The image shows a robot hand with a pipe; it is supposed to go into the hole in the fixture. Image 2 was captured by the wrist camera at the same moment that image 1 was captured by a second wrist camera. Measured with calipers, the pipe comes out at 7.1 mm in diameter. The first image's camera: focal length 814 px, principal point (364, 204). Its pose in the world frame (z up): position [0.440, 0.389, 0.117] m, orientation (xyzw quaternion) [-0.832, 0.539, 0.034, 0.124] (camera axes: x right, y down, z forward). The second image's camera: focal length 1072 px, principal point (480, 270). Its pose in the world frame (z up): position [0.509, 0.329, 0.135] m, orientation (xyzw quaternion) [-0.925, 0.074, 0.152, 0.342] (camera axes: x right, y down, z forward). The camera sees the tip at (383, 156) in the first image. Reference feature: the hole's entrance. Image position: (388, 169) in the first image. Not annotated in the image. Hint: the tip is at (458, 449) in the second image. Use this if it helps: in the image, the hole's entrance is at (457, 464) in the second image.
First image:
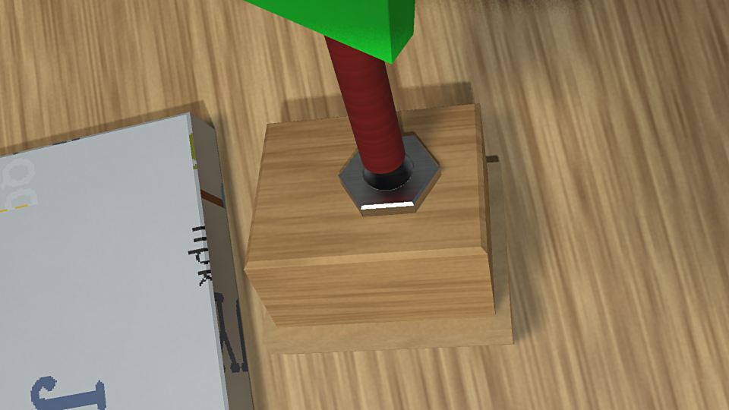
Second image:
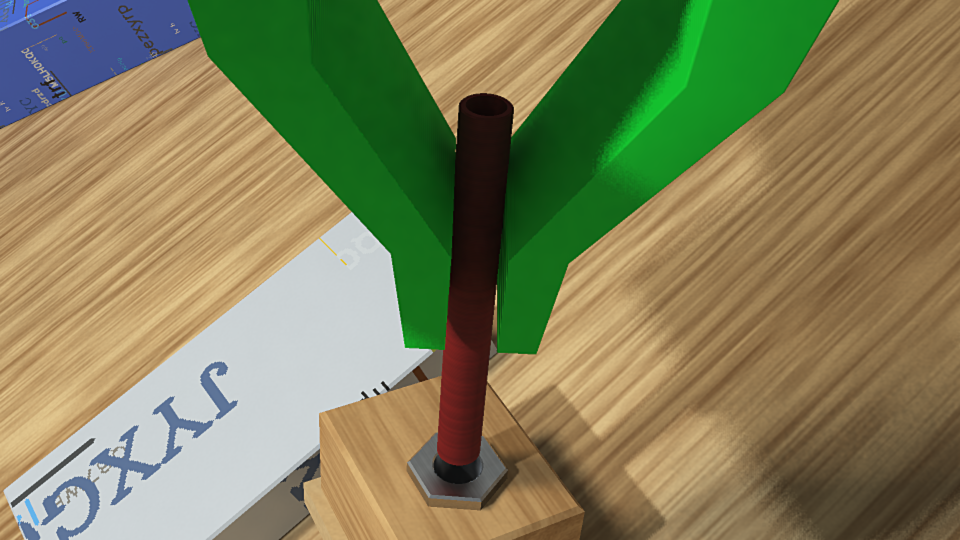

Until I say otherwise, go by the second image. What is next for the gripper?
It's lined up and straight, so push it straight in.
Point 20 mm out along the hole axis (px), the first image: (364, 82)
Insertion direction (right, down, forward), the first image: [0.19, 0.59, 0.79]
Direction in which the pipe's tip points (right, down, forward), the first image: [0.19, 0.59, 0.79]
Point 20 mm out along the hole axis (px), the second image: (464, 375)
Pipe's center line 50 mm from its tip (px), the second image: (479, 193)
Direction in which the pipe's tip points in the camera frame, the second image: [-0.07, 0.79, 0.60]
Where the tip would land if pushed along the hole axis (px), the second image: (457, 463)
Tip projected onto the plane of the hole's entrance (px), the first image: (386, 169)
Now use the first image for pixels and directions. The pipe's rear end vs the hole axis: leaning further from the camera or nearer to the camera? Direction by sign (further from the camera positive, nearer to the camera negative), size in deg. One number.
0
